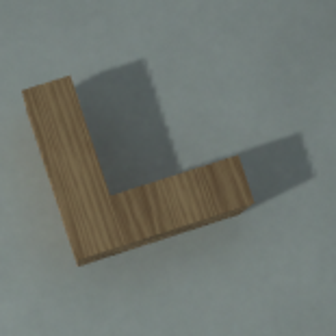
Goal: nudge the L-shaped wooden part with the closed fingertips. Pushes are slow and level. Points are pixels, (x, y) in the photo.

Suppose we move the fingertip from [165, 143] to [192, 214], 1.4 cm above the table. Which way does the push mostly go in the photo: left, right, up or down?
down

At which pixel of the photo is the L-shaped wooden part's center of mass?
[118, 188]

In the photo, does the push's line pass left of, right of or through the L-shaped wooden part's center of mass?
Right of it

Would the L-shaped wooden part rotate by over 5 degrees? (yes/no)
yes
